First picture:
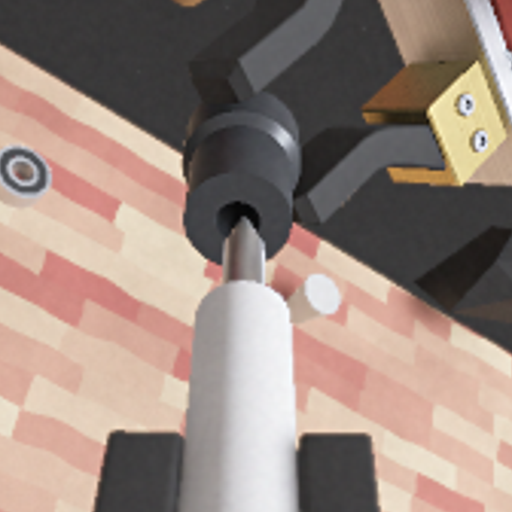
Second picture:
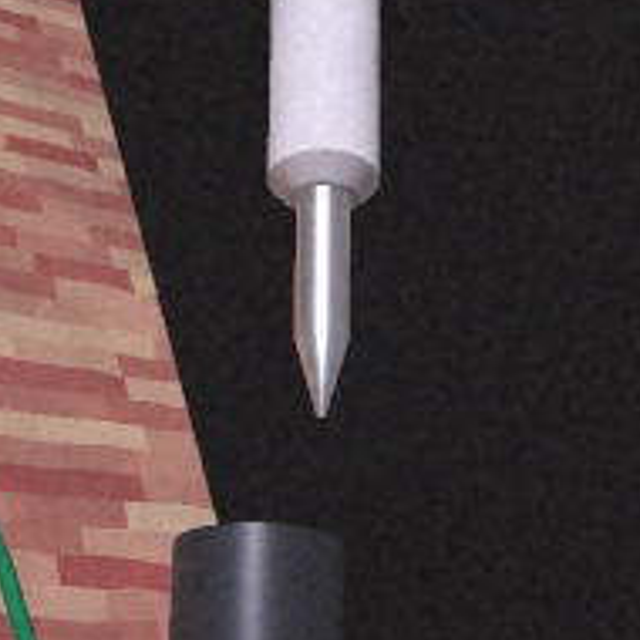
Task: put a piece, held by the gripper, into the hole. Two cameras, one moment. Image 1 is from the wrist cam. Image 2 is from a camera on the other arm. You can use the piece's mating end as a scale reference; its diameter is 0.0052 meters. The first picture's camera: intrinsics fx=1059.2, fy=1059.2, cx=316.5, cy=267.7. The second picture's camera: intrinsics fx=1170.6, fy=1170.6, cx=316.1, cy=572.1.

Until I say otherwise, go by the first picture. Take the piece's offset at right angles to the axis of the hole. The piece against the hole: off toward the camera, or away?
toward the camera

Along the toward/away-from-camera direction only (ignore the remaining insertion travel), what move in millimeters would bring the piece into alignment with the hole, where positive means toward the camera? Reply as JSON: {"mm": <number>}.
{"mm": -6.7}

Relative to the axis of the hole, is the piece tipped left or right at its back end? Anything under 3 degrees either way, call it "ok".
ok

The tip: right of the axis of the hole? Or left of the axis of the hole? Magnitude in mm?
right, 0.9 mm
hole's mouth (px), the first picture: (237, 221)
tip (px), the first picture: (244, 219)
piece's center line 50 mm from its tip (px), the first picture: (239, 479)
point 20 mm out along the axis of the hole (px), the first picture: (233, 296)
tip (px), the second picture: (321, 416)
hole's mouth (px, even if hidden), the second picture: (259, 546)
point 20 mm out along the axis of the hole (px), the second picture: (264, 346)
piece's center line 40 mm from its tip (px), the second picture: (325, 37)
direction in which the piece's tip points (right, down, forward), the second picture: [-0.01, 0.97, -0.23]
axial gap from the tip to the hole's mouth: 11.4 mm
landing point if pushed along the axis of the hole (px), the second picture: (319, 536)
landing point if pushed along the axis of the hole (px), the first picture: (246, 180)

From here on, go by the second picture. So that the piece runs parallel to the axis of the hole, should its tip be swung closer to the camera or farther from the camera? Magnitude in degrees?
closer, 1 degree
